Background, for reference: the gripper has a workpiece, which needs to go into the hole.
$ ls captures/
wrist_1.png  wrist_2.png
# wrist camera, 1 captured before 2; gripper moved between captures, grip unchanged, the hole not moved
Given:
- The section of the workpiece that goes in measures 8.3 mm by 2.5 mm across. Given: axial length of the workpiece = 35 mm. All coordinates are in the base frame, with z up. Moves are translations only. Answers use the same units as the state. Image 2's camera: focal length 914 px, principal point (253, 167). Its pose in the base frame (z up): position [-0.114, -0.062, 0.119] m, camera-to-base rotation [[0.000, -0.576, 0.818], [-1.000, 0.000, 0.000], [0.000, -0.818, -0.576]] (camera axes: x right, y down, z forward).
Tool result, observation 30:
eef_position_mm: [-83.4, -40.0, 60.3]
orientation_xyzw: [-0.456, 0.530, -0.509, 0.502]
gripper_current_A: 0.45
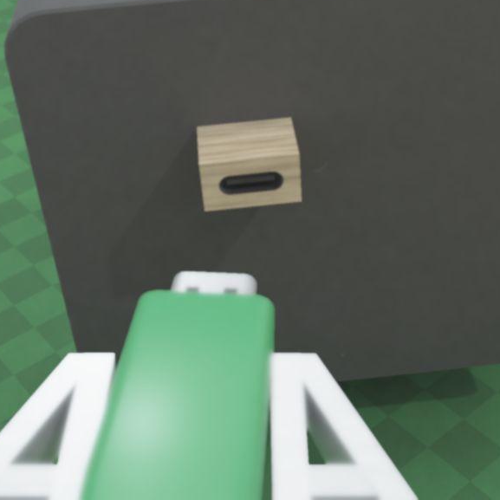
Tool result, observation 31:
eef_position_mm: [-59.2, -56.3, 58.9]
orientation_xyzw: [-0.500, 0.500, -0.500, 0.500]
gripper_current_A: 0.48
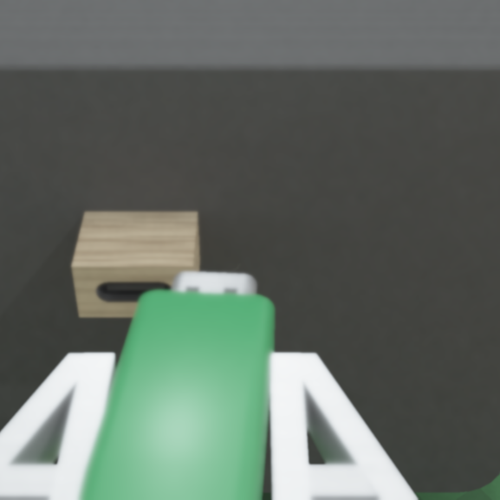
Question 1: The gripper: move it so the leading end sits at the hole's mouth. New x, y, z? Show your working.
Now at [-59.2, -56.3, 58.9]
Move by [10.0, 9.9, -10.7]
x: -59.2 + 10.0 = -49.2
y: -56.3 + 9.9 = -46.4
z: 58.9 - 10.7 = 48.2
=> [-49.2, -46.4, 48.2]

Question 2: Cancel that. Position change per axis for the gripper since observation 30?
[24.2, -16.3, -1.4]

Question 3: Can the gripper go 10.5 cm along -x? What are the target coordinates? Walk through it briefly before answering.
Now at [-59.2, -56.3, 58.9]
Move by [-105.0, 0.0, 0.0]
x: -59.2 - 105.0 = -164.2
y: -56.3 + 0.0 = -56.3
z: 58.9 + 0.0 = 58.9
=> [-164.2, -56.3, 58.9]
